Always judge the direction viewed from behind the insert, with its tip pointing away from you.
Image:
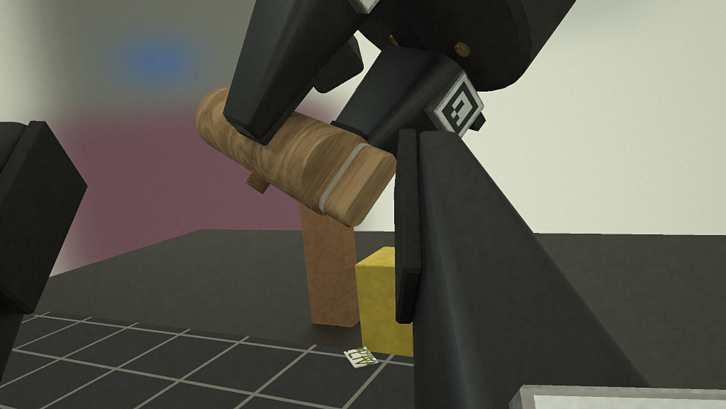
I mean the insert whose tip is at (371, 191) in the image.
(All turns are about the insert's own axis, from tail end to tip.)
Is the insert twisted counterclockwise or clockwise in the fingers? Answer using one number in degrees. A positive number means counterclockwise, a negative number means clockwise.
-4

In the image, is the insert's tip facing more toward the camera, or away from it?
toward

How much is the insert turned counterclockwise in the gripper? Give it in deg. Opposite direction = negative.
-4
